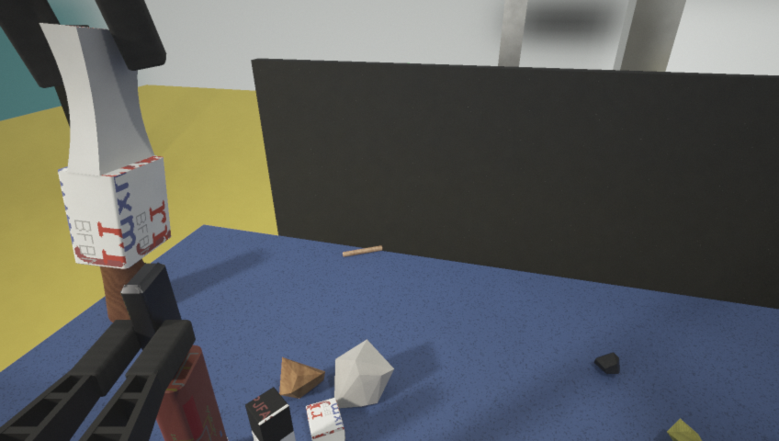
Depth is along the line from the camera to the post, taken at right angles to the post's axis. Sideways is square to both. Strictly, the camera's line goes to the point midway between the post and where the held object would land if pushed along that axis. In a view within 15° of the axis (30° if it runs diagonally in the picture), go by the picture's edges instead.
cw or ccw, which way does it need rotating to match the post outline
ccw

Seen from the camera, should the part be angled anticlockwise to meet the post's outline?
Yes

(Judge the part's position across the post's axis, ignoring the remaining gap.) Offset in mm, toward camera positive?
2.0 mm

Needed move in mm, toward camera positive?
-2.0 mm

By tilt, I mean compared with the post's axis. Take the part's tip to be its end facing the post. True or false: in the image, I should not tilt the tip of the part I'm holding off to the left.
True

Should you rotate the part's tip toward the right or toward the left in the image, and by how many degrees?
Toward the right, 8.5°

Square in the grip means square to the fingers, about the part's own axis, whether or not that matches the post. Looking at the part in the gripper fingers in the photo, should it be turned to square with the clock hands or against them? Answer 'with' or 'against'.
against

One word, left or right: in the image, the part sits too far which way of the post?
left

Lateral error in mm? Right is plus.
-1.5 mm

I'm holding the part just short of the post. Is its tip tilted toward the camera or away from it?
Toward the camera.

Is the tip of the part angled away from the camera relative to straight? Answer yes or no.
no
